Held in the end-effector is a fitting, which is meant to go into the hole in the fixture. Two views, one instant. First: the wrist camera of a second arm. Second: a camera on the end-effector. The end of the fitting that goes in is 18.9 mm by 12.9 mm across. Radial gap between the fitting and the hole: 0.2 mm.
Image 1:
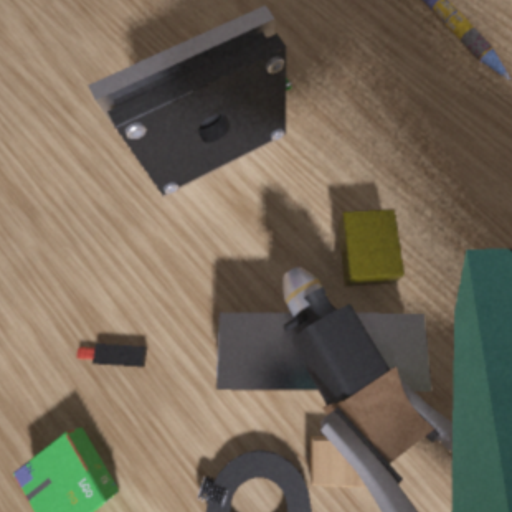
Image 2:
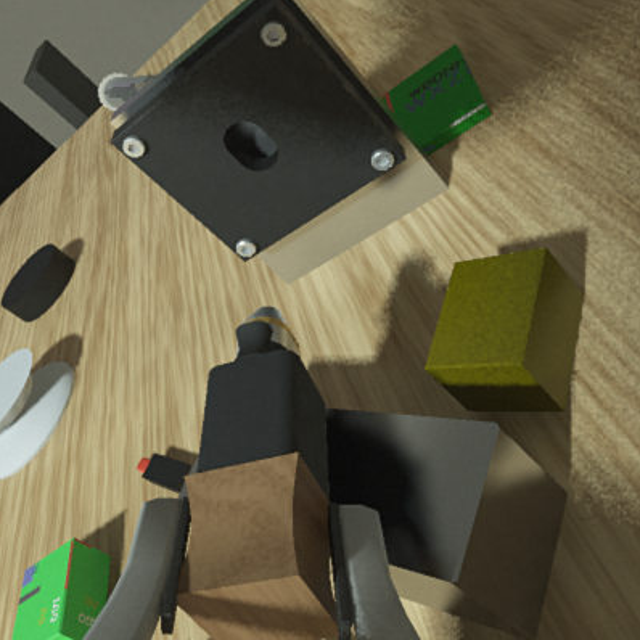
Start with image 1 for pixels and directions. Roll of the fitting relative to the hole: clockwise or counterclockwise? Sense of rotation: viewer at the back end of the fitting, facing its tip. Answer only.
Clockwise

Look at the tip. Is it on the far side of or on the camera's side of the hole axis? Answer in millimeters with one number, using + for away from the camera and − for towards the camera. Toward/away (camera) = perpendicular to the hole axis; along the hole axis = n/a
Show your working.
Image 1: tip at (291, 272), hole at (214, 129)
Image 2: tip at (270, 320), hole at (251, 147)
Let g be the gap along the axis, d the offset away from image 1's camera, and s the offset to the right in image 1
s ≈ -2.2 mm
In image 1 it looks 62.9 mm out along the axis: 0.86 g + 0.5 d = 62.9
In image 2 it looks 8.0 mm across the axis (right is positive): 0.78 d + 0.62 s = 8.0
Solving: g = 66.2 mm, d = 12.0 mm
Answer: 12.0

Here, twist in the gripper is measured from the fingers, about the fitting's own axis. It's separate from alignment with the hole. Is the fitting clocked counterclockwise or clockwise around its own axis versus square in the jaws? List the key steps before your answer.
Across its tip, its midline runs from (283, 276) to (298, 269)
Square in the fingers, that would run from (285, 274) to (296, 270)
So it's rolled about 24° counterclockwise
Answer: Counterclockwise

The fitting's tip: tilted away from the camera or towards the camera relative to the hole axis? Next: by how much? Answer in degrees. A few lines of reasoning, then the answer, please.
If it were straight, the fitting would be seen about 80° from end-on
It's seen about 79° from end-on
Its back end leans 80 - 79 = 1° towards the camera, so its tip points away from the camera
Answer: Away, 1 degree

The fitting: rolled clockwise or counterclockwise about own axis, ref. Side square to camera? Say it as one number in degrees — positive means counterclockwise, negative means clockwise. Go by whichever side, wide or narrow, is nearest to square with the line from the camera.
-25

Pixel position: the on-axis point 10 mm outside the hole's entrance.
(225, 147)

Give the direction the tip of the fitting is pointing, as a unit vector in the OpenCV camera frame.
[-0.49, -0.82, 0.30]

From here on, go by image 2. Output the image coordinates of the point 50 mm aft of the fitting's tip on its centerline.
(263, 501)

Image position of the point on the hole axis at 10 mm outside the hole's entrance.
(250, 164)

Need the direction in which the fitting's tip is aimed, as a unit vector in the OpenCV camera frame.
[0.04, -0.64, 0.77]

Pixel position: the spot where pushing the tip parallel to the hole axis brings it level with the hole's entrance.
(274, 173)

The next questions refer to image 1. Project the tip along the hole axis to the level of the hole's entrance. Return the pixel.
(216, 143)
